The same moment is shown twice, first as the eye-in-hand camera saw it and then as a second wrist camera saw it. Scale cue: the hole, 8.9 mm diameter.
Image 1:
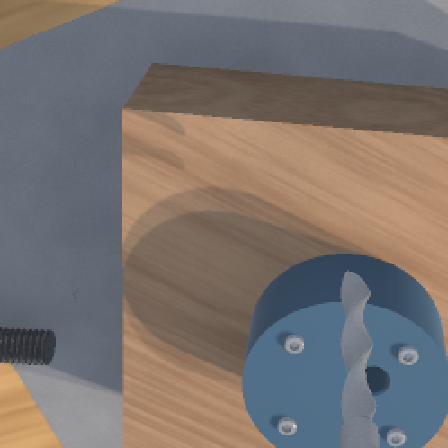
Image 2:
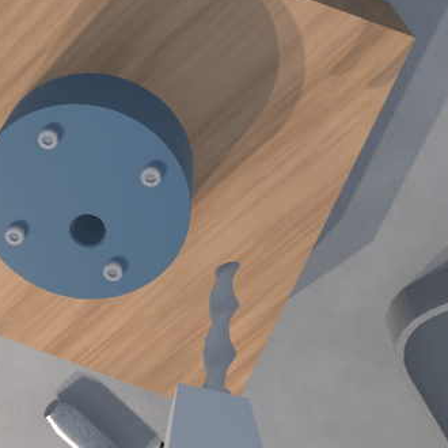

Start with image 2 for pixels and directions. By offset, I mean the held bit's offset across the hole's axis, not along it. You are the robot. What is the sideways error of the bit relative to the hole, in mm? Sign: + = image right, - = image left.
+35.8 mm

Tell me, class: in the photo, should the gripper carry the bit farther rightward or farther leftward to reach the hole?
It should carry it farther leftward.

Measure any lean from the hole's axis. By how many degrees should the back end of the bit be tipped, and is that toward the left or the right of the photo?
3°, toward the right.

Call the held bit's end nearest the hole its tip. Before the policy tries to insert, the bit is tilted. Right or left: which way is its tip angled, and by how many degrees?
Right, 3 degrees
